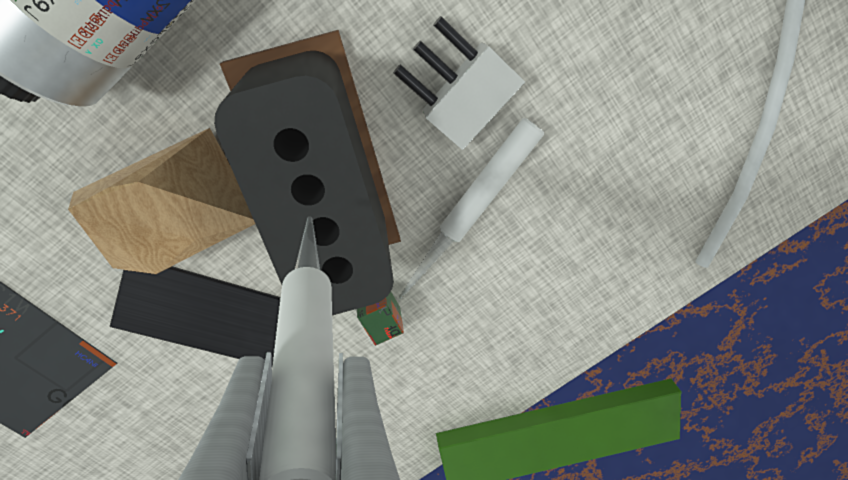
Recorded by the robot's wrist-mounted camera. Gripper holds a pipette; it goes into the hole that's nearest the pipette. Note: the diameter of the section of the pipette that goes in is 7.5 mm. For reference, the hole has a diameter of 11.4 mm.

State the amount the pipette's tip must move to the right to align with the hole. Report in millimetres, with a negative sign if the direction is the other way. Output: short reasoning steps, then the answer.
Tip at [309, 218], hole at [307, 190]
Gap along the axis ≈ 20.4 mm
Pushed straight in, it lands at [313, 193]
Its miss has a component of 5.8 px to the right
Scale that way ≈ 3.02 px/mm
Offset = 5.8 / 3.02 = 1.9 mm
Final answer: -1.9
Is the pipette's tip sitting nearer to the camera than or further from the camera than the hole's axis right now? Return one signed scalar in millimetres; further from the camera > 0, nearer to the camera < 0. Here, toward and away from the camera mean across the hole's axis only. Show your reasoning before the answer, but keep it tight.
Tip at [309, 218], hole at [307, 190]
Gap along the axis ≈ 20.4 mm
Pushed straight in, it lands at [313, 193]
Its miss has a component of 2.9 px further from the camera
Scale that way ≈ 2.75 px/mm
Offset = 2.9 / 2.75 = 1.1 mm
Final answer: 1.1
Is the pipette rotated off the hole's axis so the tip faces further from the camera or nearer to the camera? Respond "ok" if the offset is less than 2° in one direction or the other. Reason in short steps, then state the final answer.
Tip at [309, 218]
50 mm back along its center line: [306, 306]
If it were straight, that would be at [297, 308]
The difference has a component of 2.4 px nearer to the camera
At about 3.68 px/mm, that's 2.4 / 3.68 = 0.7 mm
Its rear end leans asin(0.7 / 50) = 1° that way, so its tip points further from the camera
Final answer: ok
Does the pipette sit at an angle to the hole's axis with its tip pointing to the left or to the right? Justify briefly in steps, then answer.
Tip at [309, 218]
50 mm back along its center line: [306, 306]
If it were straight, that would be at [297, 308]
The difference has a component of 8.5 px to the right
At about 4.43 px/mm, that's 8.5 / 4.43 = 1.9 mm
Its rear end leans asin(1.9 / 50) = 2° that way, so its tip points to the left
Final answer: Left
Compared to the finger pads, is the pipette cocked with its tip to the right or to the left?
Left
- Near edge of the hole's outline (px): [310, 174]
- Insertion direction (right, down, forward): [-0.12, -0.44, 0.89]
